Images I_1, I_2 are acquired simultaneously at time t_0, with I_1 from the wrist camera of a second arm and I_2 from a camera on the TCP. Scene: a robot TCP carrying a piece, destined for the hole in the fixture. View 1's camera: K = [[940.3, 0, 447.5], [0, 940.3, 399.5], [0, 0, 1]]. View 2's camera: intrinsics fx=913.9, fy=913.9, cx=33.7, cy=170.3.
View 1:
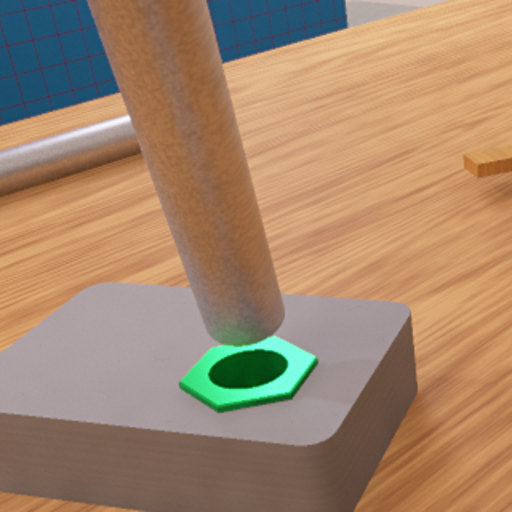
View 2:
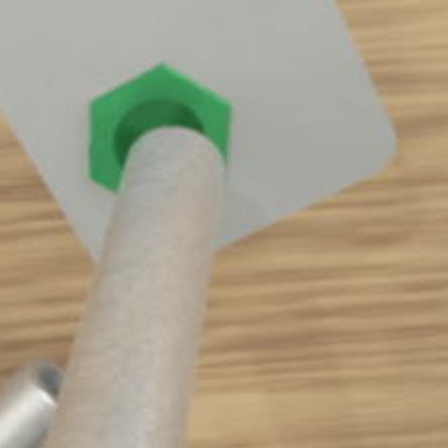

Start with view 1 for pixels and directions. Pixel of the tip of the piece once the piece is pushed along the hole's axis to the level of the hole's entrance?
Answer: [254, 366]

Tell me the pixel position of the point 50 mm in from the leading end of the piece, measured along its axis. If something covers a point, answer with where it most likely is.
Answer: [182, 111]

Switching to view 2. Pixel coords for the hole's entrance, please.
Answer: [159, 143]

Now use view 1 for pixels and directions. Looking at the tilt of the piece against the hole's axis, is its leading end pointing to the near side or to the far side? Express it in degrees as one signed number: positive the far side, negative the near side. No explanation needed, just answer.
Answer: 19

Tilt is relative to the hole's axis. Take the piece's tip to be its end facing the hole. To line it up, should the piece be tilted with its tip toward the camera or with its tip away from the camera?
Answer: Tilt it 19° with its tip toward the camera.

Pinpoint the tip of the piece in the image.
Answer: [244, 316]

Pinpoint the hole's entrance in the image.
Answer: [248, 368]

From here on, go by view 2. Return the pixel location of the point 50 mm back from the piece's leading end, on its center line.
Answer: [127, 390]

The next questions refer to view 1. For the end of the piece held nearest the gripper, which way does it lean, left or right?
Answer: left

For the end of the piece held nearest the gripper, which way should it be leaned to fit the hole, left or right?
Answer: right

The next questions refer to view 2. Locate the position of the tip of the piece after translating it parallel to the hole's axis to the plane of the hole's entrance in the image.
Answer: [167, 143]

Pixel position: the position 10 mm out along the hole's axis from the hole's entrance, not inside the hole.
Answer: [165, 163]

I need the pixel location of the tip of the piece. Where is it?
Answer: [175, 167]

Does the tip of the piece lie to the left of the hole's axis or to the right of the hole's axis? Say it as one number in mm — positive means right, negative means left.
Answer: 1.4

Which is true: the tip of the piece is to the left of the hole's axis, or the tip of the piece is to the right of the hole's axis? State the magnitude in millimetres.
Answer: Right, 1.4 mm
